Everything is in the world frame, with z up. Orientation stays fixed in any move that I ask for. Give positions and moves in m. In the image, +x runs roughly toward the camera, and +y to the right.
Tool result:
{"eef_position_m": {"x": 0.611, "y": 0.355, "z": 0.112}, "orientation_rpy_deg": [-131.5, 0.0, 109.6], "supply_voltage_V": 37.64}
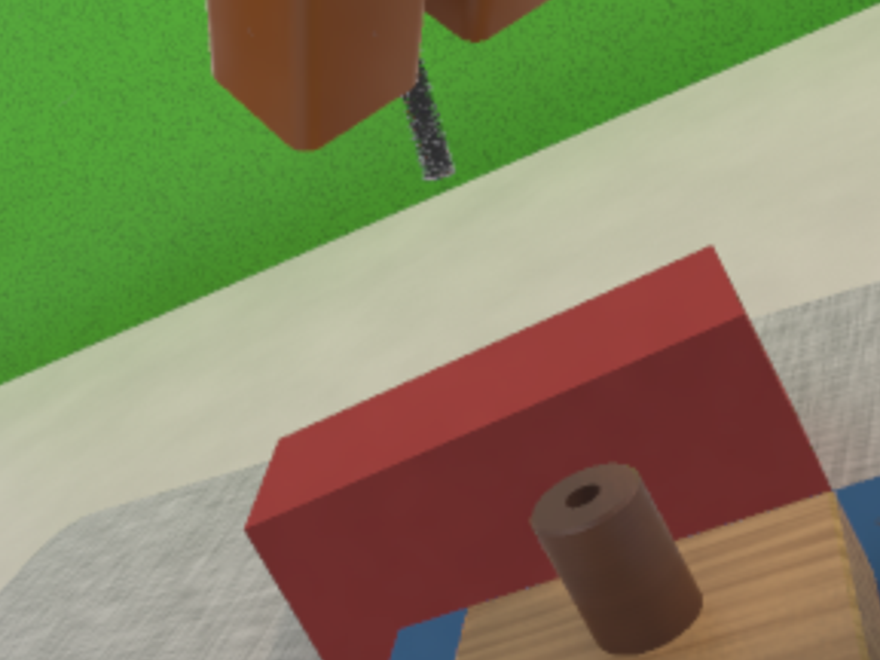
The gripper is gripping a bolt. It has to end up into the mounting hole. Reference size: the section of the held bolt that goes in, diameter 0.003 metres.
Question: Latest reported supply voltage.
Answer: 37.64 V

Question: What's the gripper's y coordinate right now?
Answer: 0.355

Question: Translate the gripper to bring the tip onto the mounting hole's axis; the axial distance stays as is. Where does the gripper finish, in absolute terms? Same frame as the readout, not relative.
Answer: {"x": 0.609, "y": 0.353, "z": 0.112}
